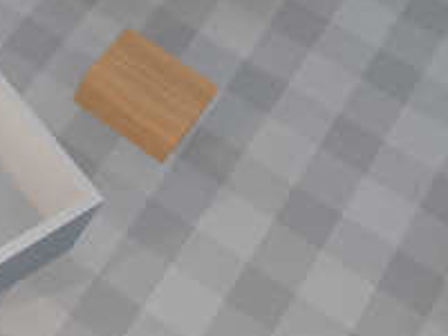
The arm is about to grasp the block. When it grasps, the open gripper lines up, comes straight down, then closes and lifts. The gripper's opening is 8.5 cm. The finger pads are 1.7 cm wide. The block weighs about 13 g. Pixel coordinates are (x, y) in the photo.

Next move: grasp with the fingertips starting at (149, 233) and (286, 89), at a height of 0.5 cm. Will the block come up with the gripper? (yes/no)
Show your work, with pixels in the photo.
Way in: clear.
Between the pads: nothing. They close 0.5 cm to the side of it.
Answer: no
